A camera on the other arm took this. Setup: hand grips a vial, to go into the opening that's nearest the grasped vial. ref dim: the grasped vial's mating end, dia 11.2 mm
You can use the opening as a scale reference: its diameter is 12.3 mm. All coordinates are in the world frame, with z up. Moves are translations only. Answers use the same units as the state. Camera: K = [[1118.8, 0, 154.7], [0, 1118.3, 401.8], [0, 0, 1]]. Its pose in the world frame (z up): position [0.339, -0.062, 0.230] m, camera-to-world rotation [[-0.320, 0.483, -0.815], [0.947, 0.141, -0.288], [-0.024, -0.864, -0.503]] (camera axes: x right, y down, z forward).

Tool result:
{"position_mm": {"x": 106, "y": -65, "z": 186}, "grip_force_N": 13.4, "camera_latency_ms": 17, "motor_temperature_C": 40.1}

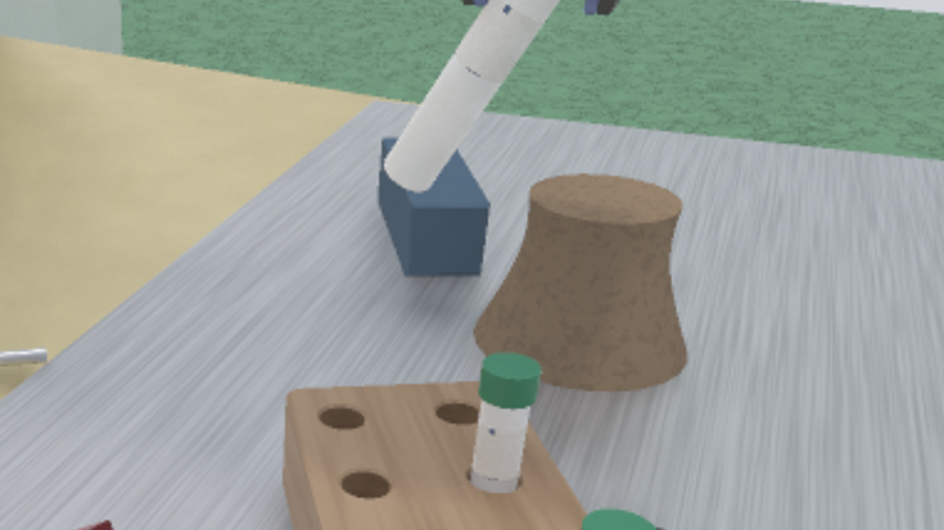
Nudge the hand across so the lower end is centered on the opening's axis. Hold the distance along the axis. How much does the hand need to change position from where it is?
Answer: {"x": 3, "y": -2, "z": 0}
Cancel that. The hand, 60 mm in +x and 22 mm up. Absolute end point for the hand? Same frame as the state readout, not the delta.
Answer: {"x": 166, "y": -65, "z": 208}
